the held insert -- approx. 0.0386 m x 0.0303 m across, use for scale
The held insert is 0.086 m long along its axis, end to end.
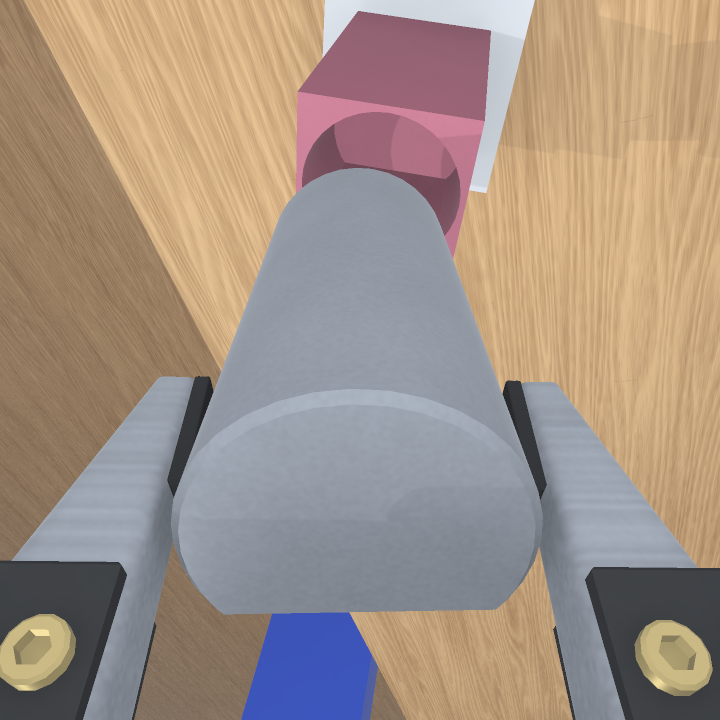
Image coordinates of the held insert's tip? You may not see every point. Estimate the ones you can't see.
(358, 254)
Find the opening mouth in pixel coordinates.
(379, 193)
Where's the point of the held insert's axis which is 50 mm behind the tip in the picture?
(357, 370)
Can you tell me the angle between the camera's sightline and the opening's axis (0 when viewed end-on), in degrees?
28°
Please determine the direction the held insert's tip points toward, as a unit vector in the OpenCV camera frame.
[0.00, -0.52, 0.86]
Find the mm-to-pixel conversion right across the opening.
3.9
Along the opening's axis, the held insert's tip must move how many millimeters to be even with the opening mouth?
26.6 mm
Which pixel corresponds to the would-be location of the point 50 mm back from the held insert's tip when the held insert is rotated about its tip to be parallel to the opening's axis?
(304, 415)
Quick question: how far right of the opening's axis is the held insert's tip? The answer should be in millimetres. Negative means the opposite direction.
-0.2
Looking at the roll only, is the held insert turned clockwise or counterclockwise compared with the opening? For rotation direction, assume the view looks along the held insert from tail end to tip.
Counterclockwise
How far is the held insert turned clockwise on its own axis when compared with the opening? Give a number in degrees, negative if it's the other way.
-7
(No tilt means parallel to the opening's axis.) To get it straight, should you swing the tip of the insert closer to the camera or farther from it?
closer
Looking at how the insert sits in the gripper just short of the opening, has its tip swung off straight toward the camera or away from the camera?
Its tip has swung 14° away from the camera.
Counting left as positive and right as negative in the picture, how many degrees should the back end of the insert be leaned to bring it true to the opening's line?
6°
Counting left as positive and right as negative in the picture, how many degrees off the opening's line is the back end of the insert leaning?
-6°
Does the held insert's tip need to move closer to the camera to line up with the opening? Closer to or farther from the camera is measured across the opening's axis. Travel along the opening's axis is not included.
Yes
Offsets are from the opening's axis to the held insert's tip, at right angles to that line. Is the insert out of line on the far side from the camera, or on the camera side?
On the far side from the camera, 1.8 mm.
